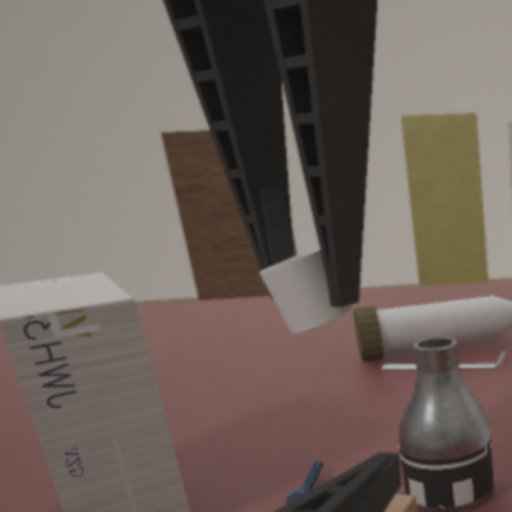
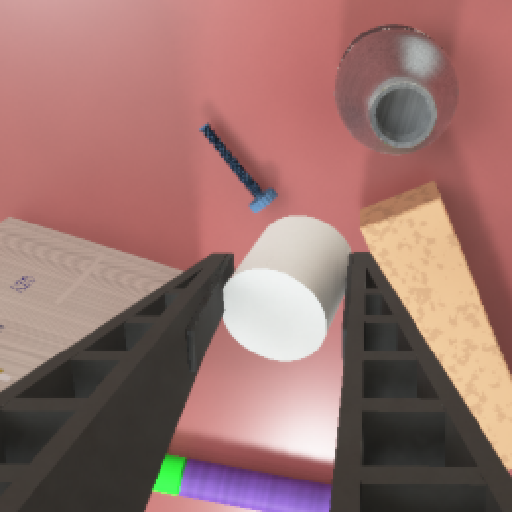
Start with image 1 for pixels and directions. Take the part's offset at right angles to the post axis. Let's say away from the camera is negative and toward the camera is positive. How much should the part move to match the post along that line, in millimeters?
-4.3 mm
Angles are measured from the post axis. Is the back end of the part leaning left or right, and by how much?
Left, 18°
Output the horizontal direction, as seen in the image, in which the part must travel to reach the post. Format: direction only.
right
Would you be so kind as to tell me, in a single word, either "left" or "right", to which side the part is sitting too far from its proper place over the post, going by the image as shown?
left
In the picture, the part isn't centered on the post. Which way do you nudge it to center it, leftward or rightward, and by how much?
Rightward, 36.6 mm
